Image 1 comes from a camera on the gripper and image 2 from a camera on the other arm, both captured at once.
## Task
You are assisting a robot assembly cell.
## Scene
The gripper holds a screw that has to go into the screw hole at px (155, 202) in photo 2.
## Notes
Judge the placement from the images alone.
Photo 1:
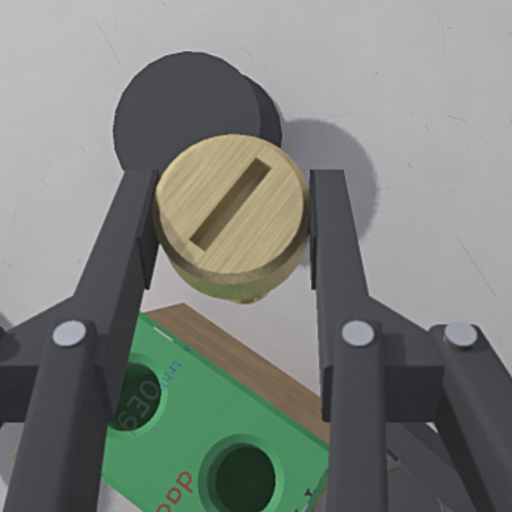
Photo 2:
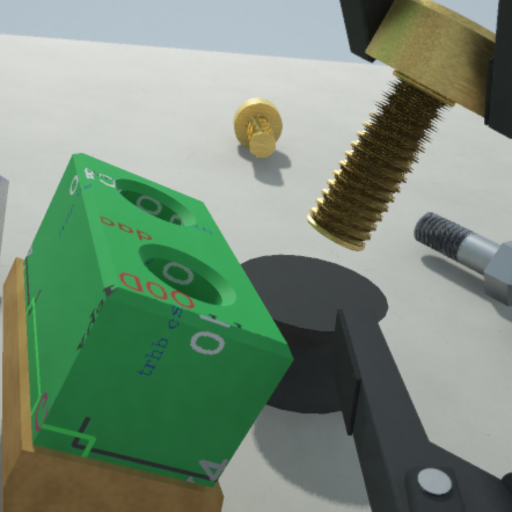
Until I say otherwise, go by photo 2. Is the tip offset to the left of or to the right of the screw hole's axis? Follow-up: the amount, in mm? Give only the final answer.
right, 40 mm

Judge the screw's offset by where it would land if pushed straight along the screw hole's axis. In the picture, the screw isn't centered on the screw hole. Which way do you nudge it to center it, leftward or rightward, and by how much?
Leftward, 40 mm

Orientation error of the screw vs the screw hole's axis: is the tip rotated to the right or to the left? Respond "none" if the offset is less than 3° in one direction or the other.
none

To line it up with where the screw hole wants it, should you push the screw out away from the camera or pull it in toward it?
Pull in

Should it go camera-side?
Yes.

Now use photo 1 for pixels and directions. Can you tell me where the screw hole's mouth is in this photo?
[126, 395]

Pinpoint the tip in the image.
[245, 275]

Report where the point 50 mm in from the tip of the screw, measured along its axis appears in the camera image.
[232, 208]

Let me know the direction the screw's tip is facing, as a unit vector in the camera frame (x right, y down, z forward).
[0.00, 0.44, 0.90]

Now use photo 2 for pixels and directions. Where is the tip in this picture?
[333, 234]

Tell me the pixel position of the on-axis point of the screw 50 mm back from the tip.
[454, 37]

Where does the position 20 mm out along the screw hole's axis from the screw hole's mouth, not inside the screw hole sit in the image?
[194, 125]

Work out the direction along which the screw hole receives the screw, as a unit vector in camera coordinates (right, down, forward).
[-0.45, 0.83, 0.33]

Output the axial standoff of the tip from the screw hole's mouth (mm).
12 mm

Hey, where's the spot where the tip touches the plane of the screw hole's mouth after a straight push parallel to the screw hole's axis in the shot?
[308, 275]

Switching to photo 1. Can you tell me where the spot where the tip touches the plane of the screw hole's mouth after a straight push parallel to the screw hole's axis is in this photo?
[247, 286]

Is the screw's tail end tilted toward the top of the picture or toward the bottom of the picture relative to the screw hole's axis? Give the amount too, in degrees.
0°
